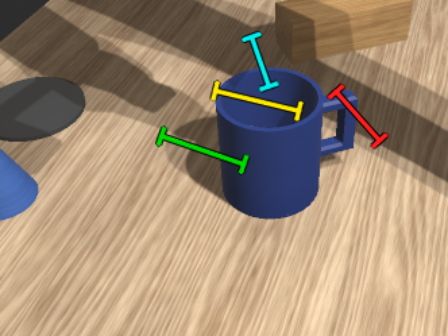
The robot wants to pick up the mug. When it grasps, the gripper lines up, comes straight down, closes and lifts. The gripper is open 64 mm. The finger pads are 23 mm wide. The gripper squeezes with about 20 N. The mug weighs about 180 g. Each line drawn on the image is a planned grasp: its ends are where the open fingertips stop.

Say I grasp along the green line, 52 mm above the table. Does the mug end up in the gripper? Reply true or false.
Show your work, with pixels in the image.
Open fingertips: (161, 136) and (243, 164)
Way in: a finger hits the mug at (261, 128).
Answer: false
